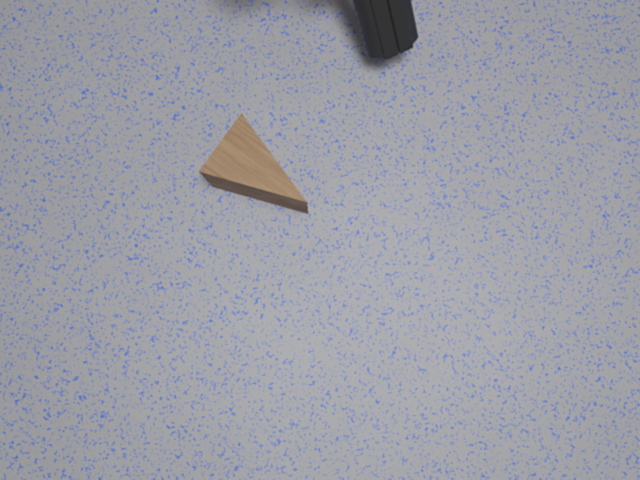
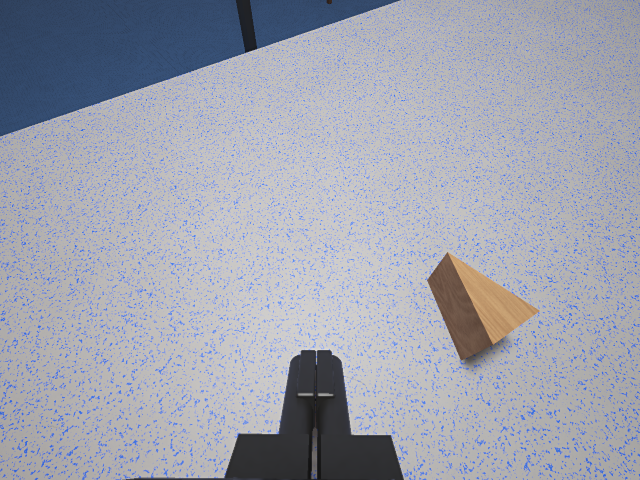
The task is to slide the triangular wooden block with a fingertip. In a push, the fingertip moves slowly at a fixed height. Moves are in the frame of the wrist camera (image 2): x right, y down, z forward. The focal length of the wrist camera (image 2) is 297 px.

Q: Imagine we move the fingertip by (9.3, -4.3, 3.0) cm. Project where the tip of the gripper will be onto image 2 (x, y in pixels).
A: (477, 268)

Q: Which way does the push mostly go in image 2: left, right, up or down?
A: right

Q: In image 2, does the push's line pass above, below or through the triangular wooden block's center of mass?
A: Above it

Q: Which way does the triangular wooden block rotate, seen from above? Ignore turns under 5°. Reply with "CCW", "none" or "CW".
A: CW

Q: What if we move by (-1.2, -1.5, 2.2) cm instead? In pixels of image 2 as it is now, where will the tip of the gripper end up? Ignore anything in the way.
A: (295, 320)

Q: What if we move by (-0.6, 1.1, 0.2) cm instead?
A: (303, 385)

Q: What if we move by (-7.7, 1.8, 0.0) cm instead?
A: (154, 402)
